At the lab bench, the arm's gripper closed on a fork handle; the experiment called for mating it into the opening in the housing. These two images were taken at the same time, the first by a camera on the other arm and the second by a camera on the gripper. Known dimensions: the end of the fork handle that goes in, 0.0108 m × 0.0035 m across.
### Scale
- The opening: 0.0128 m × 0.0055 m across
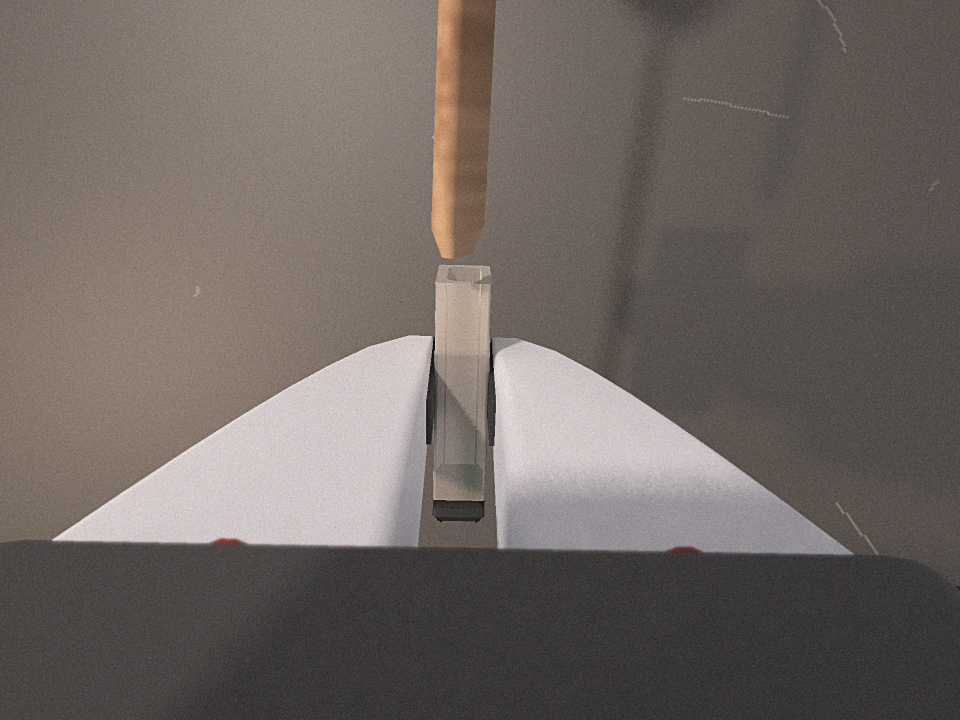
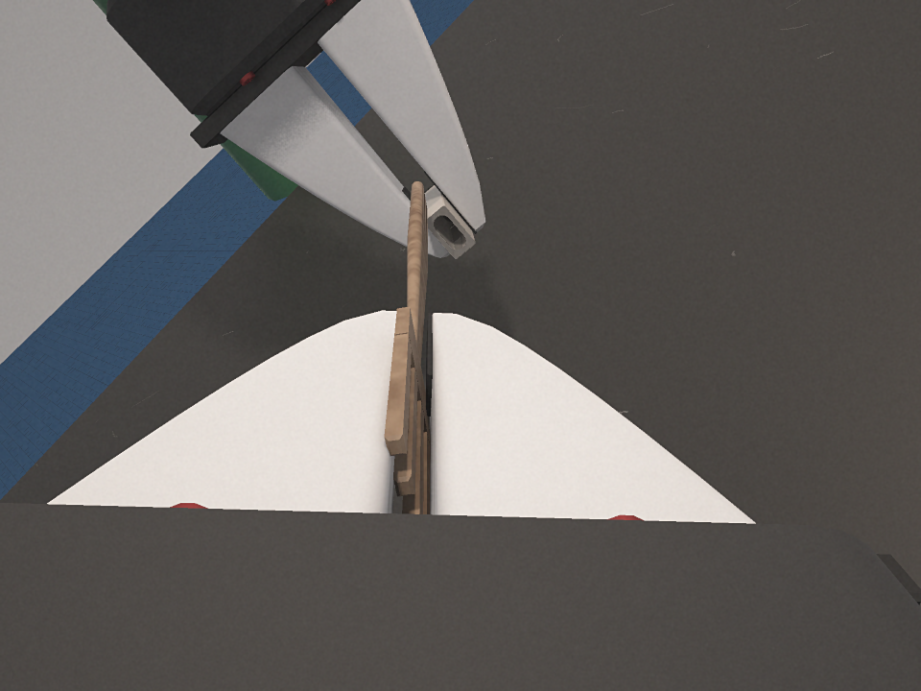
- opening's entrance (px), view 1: (464, 273)
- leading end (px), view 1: (457, 254)
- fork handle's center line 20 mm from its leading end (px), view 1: (463, 103)
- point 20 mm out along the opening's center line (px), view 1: (467, 144)
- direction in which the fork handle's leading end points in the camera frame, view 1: [-0.05, 0.95, 0.30]
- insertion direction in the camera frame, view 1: [-0.03, 0.96, 0.29]
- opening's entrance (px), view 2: (449, 232)
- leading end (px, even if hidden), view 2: (419, 196)
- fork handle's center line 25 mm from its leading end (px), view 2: (419, 217)
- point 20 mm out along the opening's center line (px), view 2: (453, 251)
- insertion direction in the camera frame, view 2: [-0.07, -0.40, 0.91]
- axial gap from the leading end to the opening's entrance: 5.5 mm
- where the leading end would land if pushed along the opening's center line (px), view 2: (419, 192)
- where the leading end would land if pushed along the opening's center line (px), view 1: (456, 293)
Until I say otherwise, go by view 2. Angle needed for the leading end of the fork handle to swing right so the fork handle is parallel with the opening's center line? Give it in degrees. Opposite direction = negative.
-1.5
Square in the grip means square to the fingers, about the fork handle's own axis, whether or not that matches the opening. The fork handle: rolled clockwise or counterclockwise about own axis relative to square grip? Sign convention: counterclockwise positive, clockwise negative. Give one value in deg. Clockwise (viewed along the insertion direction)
+11.7
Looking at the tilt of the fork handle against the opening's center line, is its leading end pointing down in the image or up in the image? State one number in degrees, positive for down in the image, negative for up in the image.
-0.1
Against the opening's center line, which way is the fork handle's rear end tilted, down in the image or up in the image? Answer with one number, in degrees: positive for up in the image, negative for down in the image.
-0.1
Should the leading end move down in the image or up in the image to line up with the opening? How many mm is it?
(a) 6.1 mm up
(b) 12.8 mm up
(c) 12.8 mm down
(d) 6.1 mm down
c
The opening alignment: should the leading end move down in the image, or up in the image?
down
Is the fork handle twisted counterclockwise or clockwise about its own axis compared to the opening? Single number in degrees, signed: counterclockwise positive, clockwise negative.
-31.1
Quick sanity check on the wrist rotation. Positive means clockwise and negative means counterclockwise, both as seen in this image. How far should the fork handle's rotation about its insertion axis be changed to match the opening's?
-31.1°
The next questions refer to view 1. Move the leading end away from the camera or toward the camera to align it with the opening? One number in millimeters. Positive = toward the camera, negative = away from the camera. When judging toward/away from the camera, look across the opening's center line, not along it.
-15.7
